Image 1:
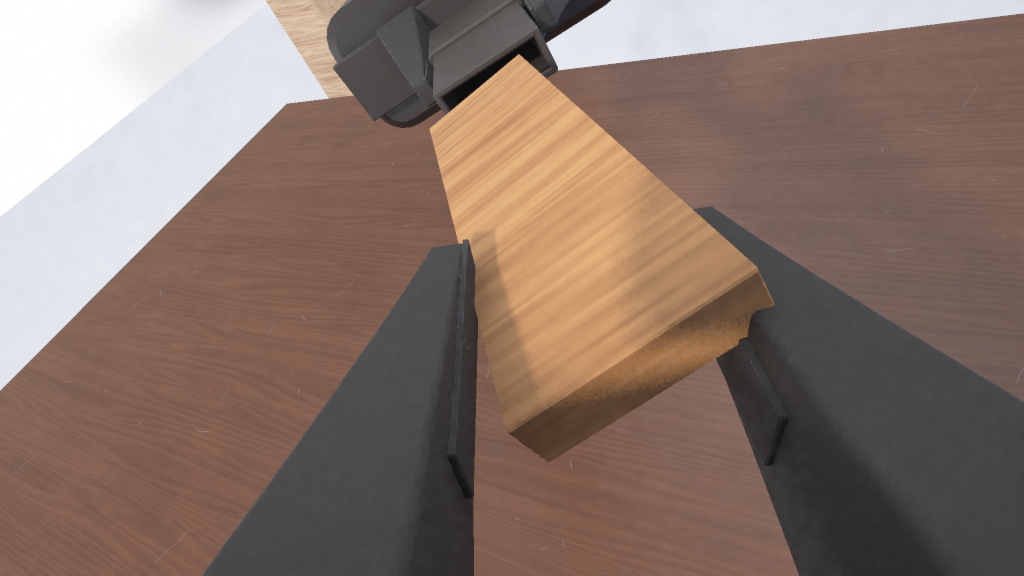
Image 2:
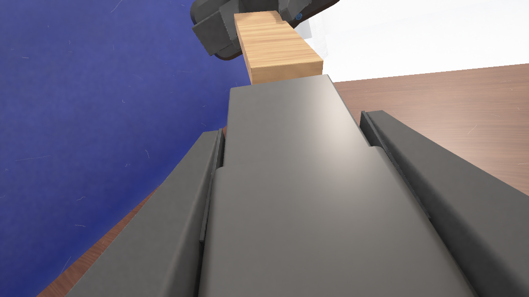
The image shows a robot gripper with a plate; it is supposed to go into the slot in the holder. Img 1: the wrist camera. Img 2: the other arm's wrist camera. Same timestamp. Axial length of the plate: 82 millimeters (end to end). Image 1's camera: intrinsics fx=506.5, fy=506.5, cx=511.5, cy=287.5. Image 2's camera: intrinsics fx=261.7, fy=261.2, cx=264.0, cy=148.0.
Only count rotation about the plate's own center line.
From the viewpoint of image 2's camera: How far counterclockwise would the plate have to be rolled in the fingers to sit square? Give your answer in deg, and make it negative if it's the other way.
26
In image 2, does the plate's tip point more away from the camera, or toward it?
Toward
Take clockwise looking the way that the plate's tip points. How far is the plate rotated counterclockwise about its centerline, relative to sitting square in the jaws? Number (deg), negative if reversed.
26
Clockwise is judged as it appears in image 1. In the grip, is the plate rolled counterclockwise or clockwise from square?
Counterclockwise
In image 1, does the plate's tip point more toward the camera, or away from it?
Away
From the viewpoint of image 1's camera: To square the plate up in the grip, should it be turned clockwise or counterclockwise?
Clockwise
